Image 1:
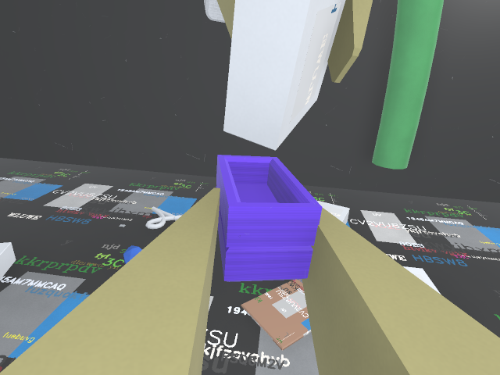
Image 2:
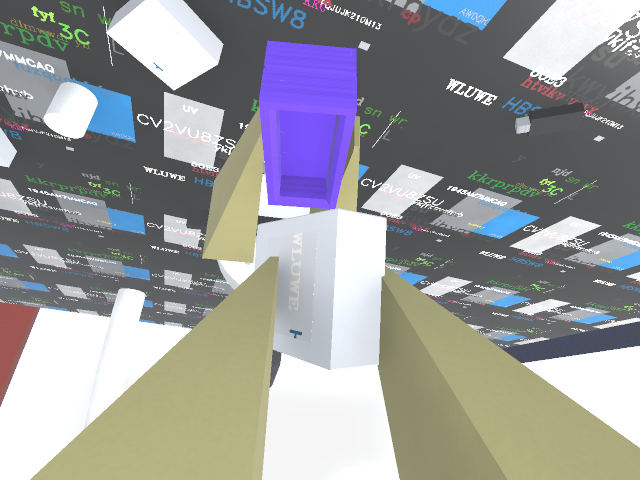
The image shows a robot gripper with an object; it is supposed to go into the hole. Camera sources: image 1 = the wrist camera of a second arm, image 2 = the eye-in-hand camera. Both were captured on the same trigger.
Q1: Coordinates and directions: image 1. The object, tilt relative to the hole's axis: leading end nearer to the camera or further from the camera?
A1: further
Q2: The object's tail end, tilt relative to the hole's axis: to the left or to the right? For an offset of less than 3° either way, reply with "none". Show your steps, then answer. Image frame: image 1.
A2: Leading end at (276, 114)
30 mm back along its center line: (298, 11)
If it were straight, that would be at (287, 11)
The difference has a component of 9.1 px to the right
At about 3.55 px/mm, that's 9.1 / 3.55 = 2.6 mm
Its tail end leans asin(2.6 / 30) = 5° that way, so its leading end points to the left
Answer: right
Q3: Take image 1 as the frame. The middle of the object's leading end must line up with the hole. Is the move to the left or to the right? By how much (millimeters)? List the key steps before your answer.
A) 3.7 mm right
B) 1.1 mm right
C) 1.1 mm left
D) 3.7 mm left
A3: Leading end at (276, 114), hole at (258, 175)
Gap along the axis ≈ 21.1 mm
Pushed straight in, it lands at (269, 174)
Its miss has a component of 10.5 px to the right
Scale that way ≈ 2.83 px/mm
Offset = 10.5 / 2.83 = 3.7 mm
Answer: D
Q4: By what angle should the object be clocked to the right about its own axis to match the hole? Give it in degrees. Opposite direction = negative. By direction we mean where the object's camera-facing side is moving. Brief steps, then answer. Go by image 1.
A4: Across its leading end, its midline runs from (254, 106) to (299, 122)
Matched to the hole, that would run from (252, 112) to (299, 115)
So it's rolled about 32° to the left
Answer: +32
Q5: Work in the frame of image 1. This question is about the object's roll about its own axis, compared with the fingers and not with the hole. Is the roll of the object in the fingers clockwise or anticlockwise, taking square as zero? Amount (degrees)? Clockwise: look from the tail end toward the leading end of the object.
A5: clockwise, 31°
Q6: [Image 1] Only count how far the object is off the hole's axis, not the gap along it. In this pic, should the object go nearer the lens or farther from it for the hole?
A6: Nearer
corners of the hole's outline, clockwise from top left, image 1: (228, 157), (269, 159), (303, 200), (242, 200)
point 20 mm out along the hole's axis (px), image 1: (264, 117)
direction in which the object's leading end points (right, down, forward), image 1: [-0.14, 0.76, 0.64]
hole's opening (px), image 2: (304, 165)
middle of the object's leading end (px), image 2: (315, 221)
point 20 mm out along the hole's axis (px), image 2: (300, 219)
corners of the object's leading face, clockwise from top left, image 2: (257, 223), (338, 207), (386, 217), (299, 230)
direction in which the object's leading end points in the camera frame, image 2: [0.05, -0.99, 0.11]
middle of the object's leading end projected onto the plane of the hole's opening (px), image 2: (317, 163)
